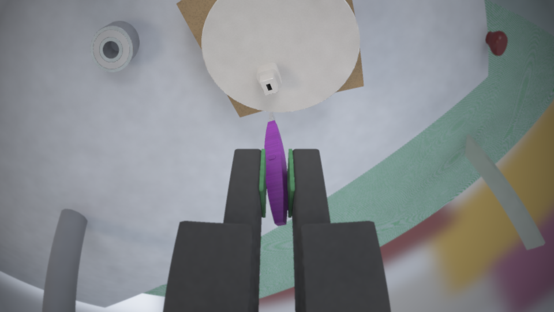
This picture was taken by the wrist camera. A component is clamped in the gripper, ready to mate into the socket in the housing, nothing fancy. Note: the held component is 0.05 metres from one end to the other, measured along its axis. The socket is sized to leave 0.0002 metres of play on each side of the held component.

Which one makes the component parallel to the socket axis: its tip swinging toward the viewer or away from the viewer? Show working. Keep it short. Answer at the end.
If it were straight, the component would be seen about 39° from end-on
It's seen about 45° from end-on
Its tail end leans 45 - 39 = 6° away from the viewer, so its tip points toward the viewer
So: Away
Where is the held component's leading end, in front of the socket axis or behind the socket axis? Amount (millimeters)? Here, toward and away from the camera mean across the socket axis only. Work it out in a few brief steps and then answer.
Tip at (271, 114), socket at (269, 87)
Gap along the axis ≈ 21.8 mm
Pushed straight in, it lands at (271, 88)
Its miss has a component of 1.6 px away from the viewer
Scale that way ≈ 1.6 px/mm
Offset = 1.6 / 1.6 = 1.0 mm
So: 1.0 mm behind
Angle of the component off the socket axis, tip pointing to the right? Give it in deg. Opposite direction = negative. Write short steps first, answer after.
Tip at (271, 114)
30 mm back along its center line: (276, 173)
If it were straight, that would be at (272, 168)
The difference has a component of 4.0 px to the right
At about 2.74 px/mm, that's 4.0 / 2.74 = 1.5 mm
Its tail end leans asin(1.5 / 30) = 3° that way, so its tip points to the left
So: -3
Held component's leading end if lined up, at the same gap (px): (269, 113)
